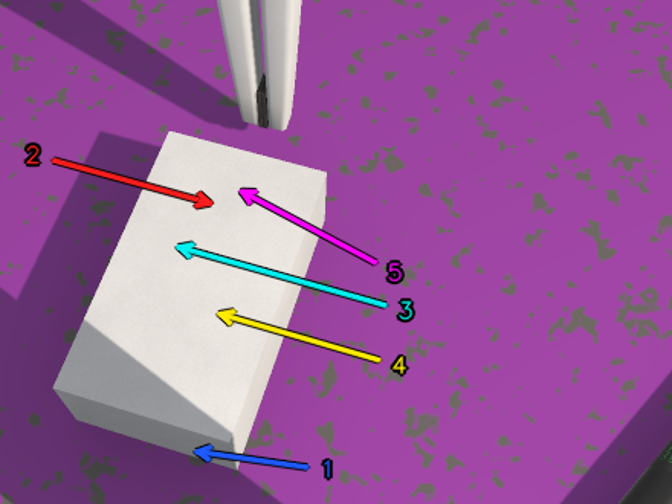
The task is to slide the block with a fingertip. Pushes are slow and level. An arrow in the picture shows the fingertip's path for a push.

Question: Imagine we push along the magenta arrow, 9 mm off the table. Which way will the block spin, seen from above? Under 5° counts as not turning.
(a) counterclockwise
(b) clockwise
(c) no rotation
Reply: a
